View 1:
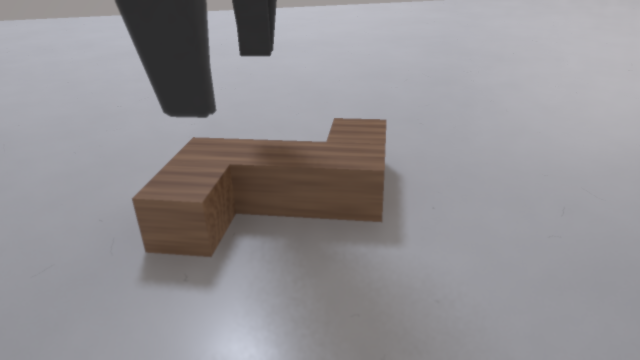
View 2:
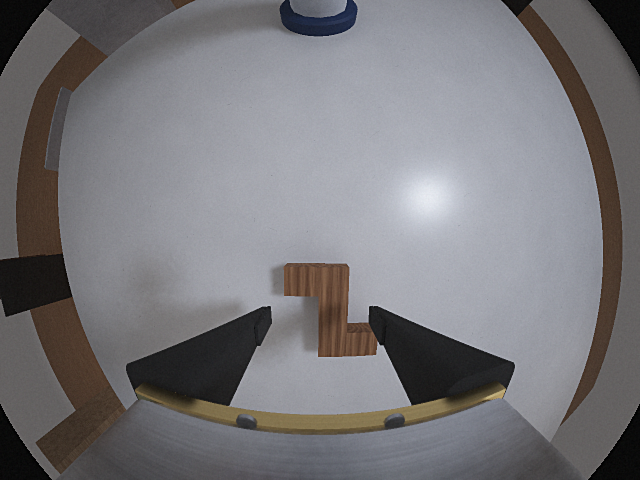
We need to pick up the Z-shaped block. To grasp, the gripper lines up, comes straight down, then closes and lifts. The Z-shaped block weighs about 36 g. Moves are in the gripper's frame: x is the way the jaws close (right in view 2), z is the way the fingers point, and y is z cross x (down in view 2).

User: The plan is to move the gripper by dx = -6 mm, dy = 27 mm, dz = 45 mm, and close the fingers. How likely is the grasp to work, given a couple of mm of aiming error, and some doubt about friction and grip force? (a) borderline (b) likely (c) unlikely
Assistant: c

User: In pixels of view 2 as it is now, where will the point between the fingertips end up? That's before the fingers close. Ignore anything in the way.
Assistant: (312, 325)

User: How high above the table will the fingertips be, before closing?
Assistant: 5 mm

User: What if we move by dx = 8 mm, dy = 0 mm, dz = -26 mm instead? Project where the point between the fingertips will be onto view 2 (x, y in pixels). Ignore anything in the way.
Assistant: (335, 333)

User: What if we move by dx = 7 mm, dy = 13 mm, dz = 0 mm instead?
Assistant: (331, 333)
